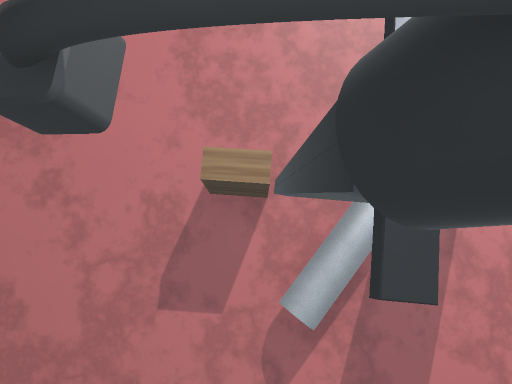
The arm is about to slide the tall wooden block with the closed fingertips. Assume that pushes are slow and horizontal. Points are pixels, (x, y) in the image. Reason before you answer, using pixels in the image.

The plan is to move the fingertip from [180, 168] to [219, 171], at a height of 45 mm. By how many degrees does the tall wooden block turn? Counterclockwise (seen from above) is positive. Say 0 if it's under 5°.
Center of mass: [238, 174]
The line of the push goes through the center of mass.
That leaves almost no lever to turn it.
Answer: 0
